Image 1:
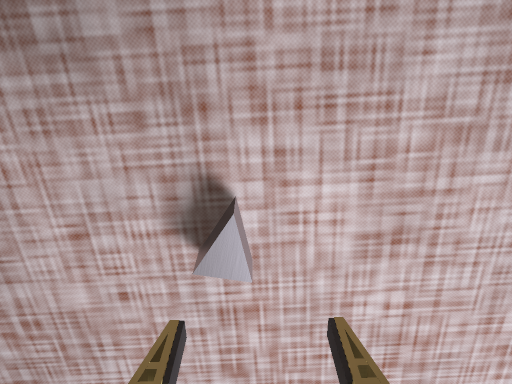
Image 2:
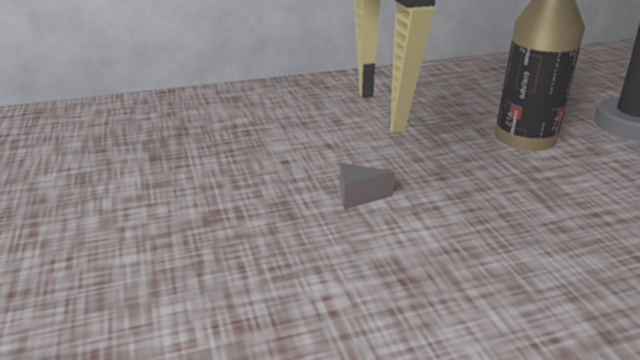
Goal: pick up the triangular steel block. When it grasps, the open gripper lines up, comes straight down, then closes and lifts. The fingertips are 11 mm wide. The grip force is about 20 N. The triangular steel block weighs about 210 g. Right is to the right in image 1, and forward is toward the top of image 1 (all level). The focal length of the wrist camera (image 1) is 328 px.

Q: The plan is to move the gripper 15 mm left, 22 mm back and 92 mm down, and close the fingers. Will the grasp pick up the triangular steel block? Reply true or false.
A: true

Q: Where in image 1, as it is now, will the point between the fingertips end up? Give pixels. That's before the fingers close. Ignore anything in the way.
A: (235, 253)
